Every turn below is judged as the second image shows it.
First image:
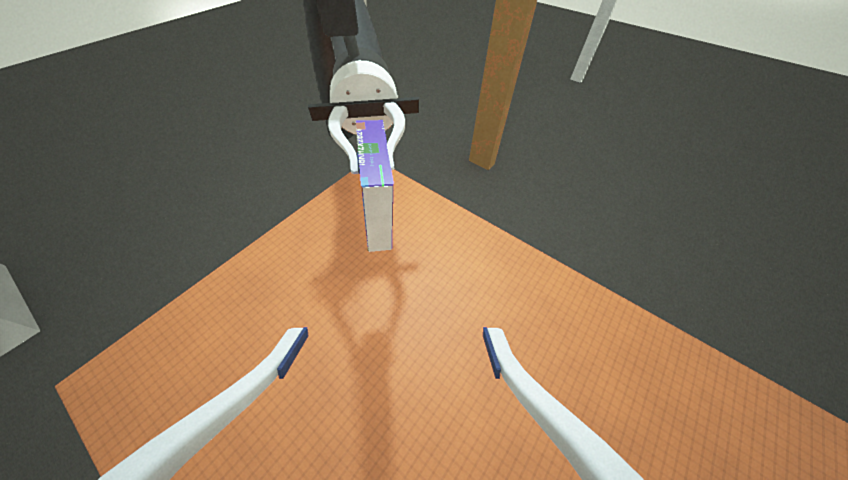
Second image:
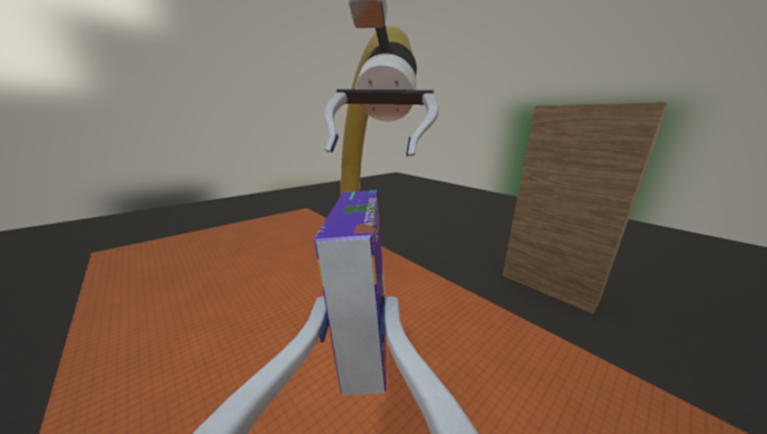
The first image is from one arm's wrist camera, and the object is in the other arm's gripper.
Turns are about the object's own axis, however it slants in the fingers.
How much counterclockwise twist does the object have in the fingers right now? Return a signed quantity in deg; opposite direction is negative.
4
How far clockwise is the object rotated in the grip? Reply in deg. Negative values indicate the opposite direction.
-4
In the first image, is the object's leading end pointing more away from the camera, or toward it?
Toward
